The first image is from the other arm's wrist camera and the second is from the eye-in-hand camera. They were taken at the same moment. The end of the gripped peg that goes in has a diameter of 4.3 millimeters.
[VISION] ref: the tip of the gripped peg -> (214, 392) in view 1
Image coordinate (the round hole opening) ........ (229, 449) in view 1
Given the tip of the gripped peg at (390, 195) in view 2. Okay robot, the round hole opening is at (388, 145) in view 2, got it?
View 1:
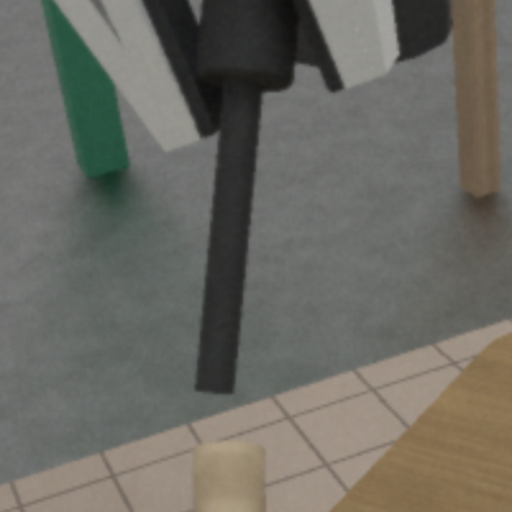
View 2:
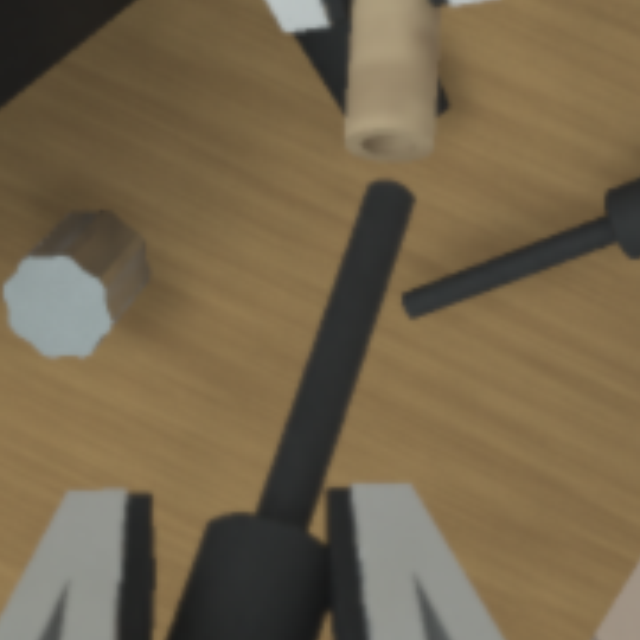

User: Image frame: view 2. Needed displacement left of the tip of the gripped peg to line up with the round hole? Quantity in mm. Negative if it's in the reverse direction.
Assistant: 0.4
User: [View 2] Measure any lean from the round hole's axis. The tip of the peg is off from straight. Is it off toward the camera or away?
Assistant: away
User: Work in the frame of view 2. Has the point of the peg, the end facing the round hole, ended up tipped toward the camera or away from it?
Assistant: Away from it
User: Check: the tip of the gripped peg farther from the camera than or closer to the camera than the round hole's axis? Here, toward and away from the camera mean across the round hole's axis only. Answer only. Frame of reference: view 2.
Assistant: closer
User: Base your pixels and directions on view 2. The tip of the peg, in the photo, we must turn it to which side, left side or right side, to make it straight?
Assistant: left
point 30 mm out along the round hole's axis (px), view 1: (229, 198)
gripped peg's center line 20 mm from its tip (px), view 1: (231, 208)
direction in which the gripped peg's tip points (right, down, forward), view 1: [-0.10, 0.99, 0.05]
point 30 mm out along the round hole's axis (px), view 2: (370, 483)
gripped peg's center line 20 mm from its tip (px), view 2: (324, 393)
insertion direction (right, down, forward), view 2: [0.08, -0.95, 0.30]
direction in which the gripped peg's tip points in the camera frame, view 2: [0.31, -0.81, 0.49]
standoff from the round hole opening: 5.8 mm
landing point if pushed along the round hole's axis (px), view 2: (394, 132)
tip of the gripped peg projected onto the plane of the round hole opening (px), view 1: (214, 444)
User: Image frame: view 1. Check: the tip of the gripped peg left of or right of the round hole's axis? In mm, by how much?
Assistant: 1.7 mm left
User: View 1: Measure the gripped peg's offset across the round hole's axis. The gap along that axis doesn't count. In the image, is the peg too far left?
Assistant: Yes
